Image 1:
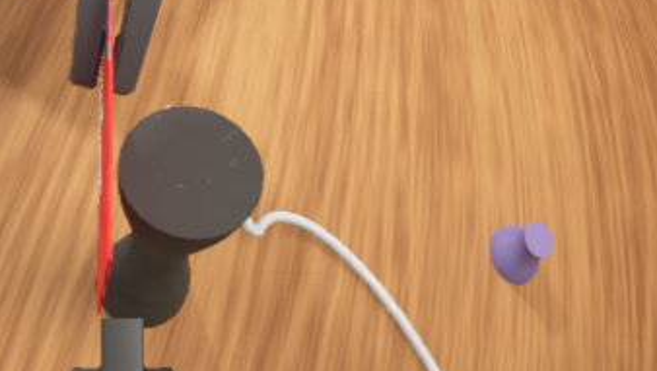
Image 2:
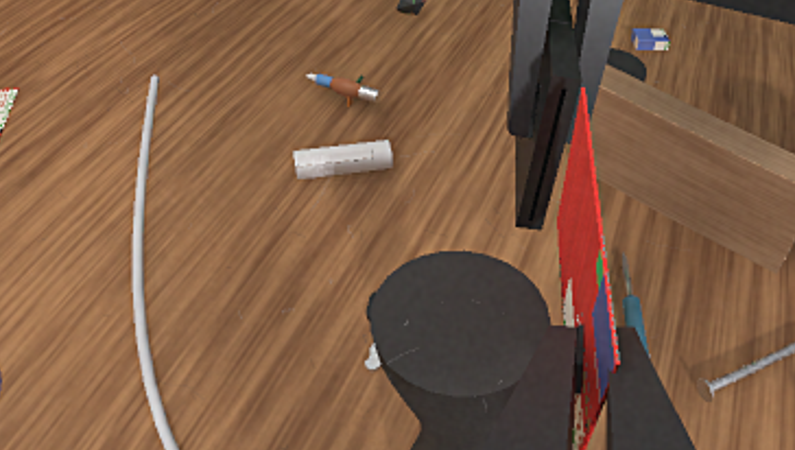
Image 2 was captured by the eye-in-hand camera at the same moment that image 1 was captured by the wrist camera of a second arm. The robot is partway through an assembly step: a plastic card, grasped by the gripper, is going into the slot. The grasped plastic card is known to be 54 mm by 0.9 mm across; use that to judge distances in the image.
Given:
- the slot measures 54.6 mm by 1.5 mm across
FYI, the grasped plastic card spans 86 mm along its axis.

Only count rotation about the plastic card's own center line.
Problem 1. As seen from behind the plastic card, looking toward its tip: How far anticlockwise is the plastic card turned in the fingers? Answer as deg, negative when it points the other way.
-9
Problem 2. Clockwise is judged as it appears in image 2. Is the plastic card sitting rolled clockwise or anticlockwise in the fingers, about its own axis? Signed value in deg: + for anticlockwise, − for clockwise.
-9
